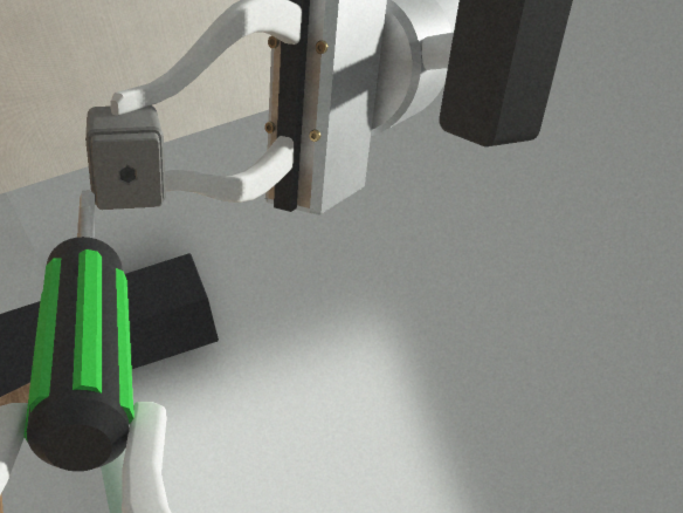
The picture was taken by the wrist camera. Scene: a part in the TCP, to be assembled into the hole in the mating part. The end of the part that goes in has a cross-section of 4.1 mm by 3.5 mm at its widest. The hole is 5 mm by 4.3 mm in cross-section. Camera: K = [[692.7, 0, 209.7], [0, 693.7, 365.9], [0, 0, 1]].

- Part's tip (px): (87, 195)
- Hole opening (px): (127, 175)
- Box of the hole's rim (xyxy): [119, 167, 135, 183]
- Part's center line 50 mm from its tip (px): (83, 299)
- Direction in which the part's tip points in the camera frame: [-0.12, -0.63, 0.77]
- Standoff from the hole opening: 13.9 mm
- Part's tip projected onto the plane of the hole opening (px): (88, 178)
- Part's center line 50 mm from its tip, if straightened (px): (83, 279)
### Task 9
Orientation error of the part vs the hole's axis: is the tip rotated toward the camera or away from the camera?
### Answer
Toward
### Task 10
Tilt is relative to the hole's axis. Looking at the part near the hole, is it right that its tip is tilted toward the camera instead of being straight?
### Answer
Yes
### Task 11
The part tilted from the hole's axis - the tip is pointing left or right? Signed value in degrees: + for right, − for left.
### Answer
0
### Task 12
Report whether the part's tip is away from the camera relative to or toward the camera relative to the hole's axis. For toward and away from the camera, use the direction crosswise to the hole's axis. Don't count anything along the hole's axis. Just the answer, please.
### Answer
Away
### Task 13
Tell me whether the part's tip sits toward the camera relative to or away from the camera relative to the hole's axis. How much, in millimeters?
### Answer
Away, 1.1 mm
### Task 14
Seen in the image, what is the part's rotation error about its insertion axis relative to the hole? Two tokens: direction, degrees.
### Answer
clockwise 24
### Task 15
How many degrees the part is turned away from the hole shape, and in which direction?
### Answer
24° clockwise
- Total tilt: 6 deg
